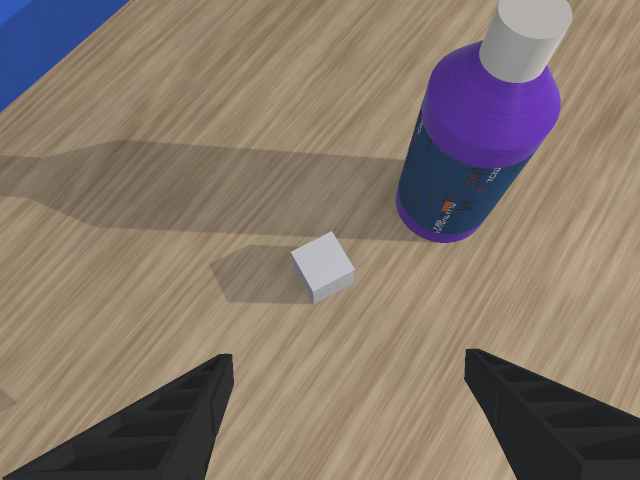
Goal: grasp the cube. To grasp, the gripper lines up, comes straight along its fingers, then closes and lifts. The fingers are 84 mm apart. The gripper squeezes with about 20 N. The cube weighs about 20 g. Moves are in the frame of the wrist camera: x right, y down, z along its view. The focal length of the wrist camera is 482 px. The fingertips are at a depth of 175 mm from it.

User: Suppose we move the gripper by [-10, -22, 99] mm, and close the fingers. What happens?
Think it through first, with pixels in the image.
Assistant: Open fingertips: [246, 283] and [394, 280]
Their height above the table: 34 mm
Way in: clear.
Between the pads: nothing. They close 4 mm short of it.
Answer: The fingers miss it, and close on air.

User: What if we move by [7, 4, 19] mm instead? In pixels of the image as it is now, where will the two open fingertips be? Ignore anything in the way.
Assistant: [259, 366] and [468, 362]

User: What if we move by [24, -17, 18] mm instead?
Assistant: [300, 314] and [509, 309]

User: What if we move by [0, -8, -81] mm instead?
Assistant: [159, 441] and [588, 431]

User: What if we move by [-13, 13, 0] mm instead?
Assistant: [198, 403] and [429, 398]

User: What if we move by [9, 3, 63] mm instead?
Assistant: [274, 341] and [444, 338]

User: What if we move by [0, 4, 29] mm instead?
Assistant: [245, 359] and [444, 355]

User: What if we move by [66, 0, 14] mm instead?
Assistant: [407, 359] and [621, 354]
